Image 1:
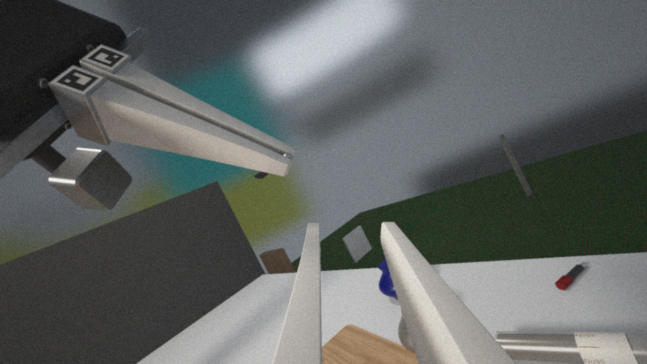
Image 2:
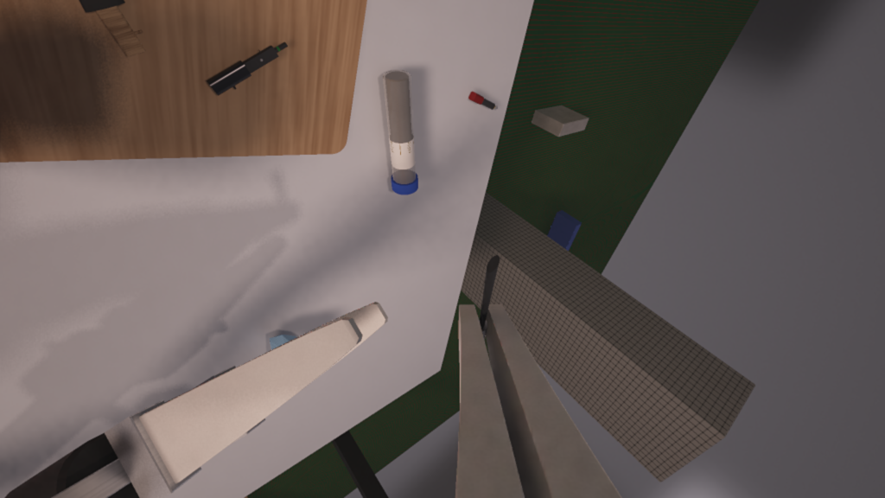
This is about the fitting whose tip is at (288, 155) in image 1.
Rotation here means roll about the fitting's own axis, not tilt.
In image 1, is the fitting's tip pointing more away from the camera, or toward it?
toward
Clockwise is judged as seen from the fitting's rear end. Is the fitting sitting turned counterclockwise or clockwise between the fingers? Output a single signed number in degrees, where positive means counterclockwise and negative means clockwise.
-27
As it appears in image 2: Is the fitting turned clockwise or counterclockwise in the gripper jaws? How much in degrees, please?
clockwise, 27 deg
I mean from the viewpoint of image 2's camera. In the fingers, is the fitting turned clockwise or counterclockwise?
clockwise
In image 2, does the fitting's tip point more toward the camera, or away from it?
away
